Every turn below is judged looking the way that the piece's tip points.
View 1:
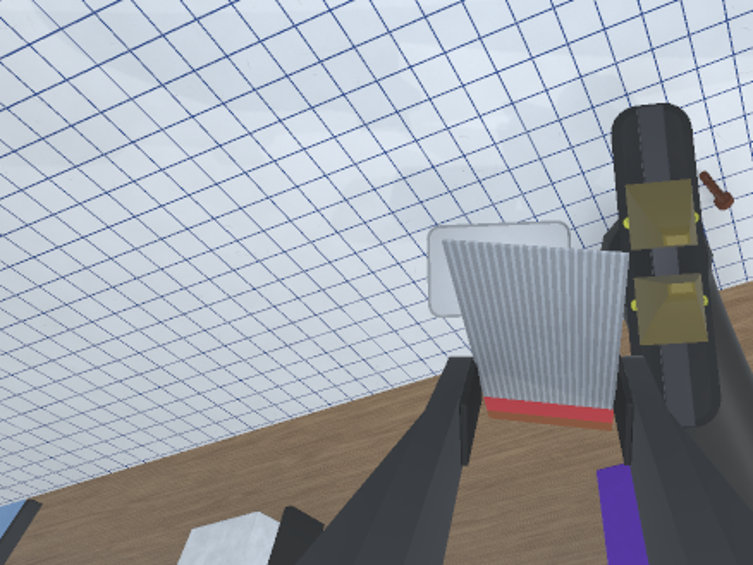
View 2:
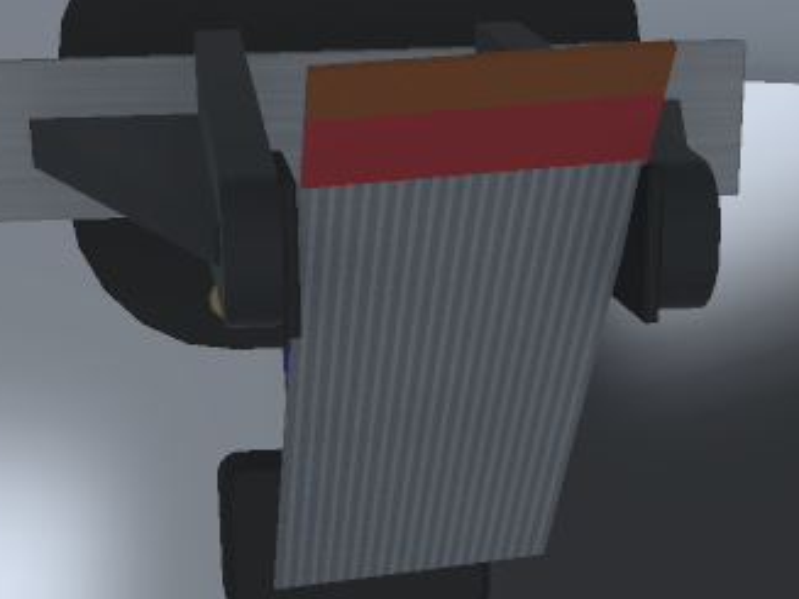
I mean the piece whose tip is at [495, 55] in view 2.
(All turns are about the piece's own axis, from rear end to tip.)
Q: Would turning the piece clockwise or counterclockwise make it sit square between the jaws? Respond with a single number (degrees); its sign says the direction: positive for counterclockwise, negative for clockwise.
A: 7
